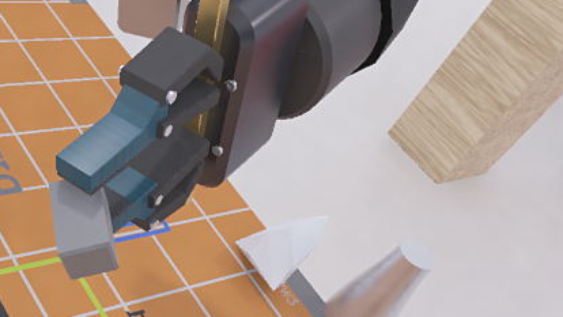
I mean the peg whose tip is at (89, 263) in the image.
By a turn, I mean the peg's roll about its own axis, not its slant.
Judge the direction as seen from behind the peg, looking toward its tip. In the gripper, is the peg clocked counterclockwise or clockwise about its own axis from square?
Clockwise
